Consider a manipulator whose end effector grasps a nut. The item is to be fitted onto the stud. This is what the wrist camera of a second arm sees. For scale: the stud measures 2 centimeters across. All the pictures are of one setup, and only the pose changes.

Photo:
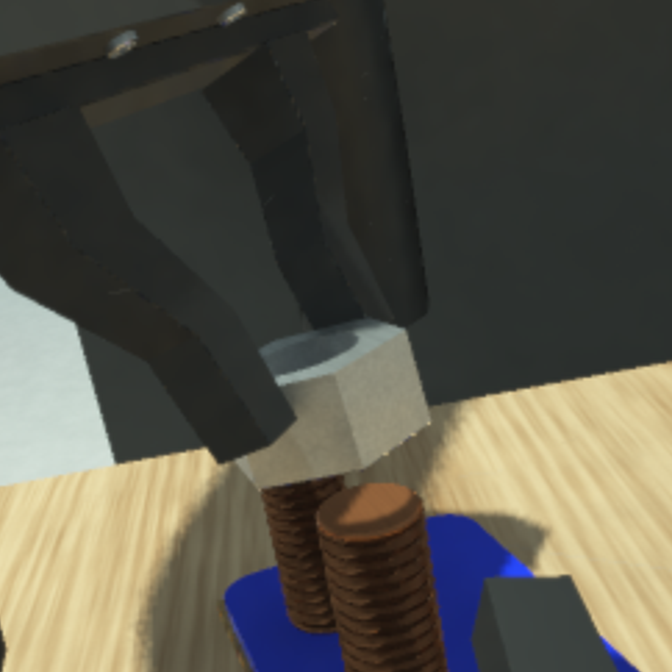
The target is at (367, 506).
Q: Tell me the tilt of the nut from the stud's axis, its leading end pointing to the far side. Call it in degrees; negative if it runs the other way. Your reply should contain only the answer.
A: -6
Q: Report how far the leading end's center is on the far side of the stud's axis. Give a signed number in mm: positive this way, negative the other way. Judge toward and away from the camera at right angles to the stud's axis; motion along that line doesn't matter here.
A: 2.5
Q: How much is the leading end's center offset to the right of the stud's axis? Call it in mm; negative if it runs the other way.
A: -4.7
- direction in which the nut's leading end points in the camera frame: [0.32, 0.91, 0.28]

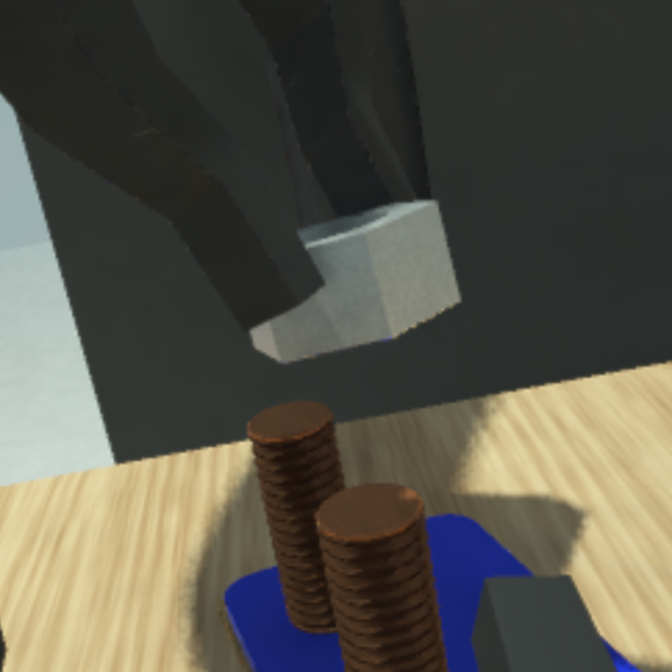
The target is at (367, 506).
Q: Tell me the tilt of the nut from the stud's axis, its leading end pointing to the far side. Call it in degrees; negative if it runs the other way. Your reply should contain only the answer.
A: -7
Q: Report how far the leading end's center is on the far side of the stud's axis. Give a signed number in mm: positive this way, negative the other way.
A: 6.5
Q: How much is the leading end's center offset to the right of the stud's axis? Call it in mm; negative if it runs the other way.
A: 2.9
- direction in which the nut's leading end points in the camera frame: [0.29, 0.92, 0.26]

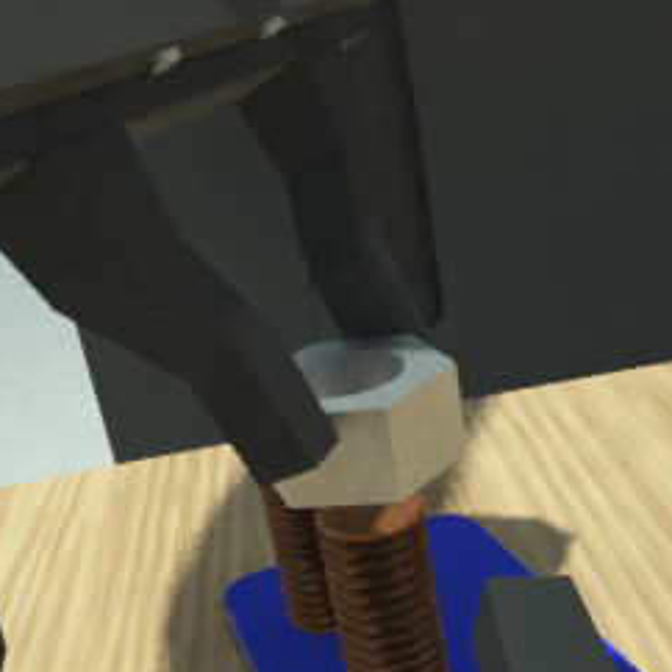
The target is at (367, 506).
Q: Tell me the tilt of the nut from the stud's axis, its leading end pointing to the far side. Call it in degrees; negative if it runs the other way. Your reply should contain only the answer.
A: 0
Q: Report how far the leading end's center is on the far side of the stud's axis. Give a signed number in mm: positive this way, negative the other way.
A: 0.0
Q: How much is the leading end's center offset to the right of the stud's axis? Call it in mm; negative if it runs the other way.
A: 0.0
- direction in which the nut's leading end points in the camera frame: [0.21, 0.89, 0.39]

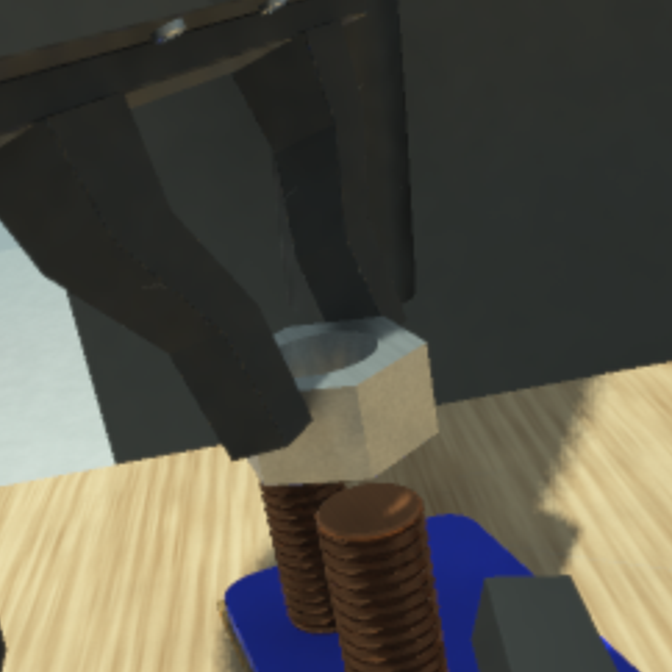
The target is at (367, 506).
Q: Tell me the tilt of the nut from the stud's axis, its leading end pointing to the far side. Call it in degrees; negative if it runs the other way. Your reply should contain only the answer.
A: 0
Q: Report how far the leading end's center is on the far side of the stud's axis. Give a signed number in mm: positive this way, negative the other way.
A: 4.5
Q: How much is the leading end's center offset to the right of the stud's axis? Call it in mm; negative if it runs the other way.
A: -3.8
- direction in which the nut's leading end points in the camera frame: [0.21, 0.89, 0.39]

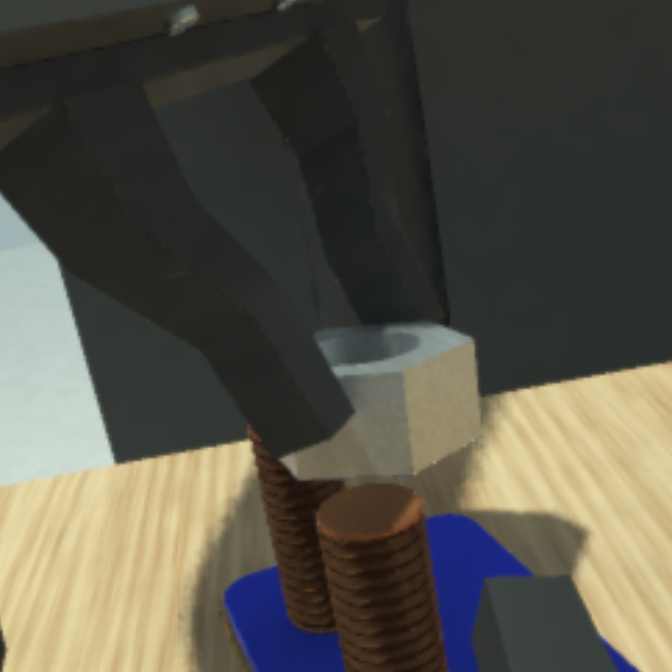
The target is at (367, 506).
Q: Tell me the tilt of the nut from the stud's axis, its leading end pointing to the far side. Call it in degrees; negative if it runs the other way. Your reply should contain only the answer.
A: -6
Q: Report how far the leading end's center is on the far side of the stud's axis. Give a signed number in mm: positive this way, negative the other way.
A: -2.4
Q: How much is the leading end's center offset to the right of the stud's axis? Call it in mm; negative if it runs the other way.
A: 2.5
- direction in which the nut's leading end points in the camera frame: [0.16, 0.94, 0.31]

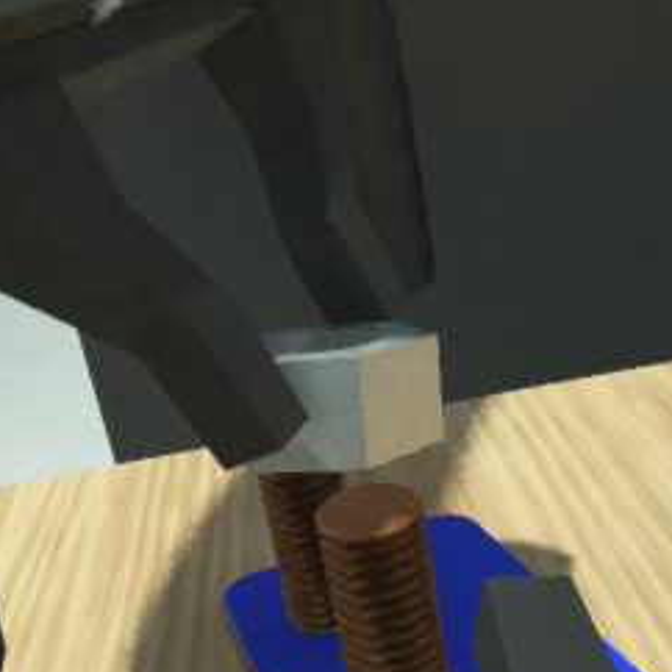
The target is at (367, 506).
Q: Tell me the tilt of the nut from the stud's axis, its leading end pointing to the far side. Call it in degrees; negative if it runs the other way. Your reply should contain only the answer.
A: -10
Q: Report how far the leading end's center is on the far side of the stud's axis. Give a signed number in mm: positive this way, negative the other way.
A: -10.2
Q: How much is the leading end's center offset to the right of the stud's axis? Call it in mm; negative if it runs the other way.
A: -4.6
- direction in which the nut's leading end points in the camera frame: [0.12, 0.96, 0.25]

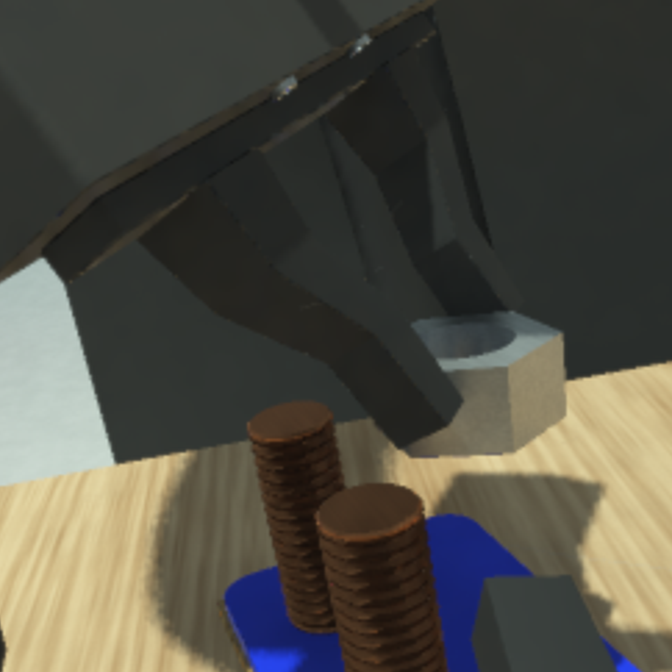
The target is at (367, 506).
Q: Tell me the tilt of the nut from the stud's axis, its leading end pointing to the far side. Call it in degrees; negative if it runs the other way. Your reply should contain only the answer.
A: -2
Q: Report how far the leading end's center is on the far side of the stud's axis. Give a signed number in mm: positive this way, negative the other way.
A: 24.0
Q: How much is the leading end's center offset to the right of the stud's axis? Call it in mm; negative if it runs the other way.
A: 20.4
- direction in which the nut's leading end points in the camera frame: [0.18, 0.91, 0.37]

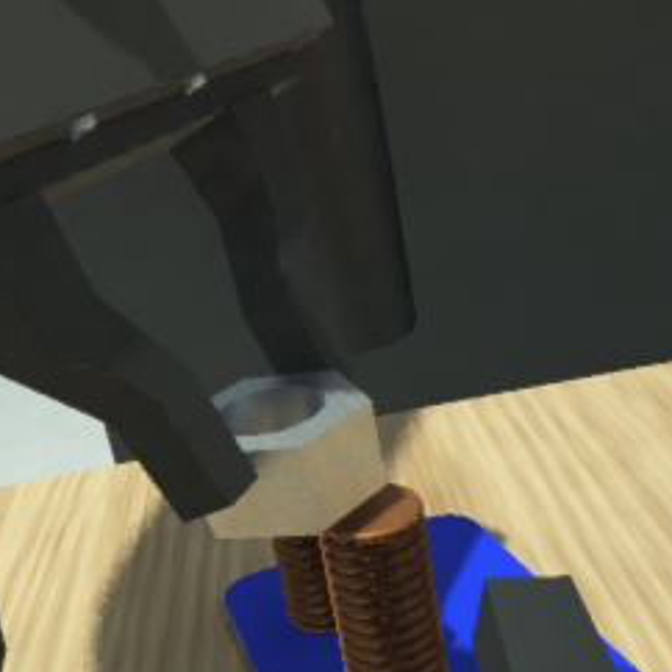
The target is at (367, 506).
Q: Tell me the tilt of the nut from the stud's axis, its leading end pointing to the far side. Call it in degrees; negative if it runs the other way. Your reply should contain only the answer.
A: 0
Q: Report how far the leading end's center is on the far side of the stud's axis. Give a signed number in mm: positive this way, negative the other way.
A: 5.8
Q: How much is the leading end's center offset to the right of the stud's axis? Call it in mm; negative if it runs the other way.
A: -13.9
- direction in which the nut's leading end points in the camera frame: [0.22, 0.89, 0.40]
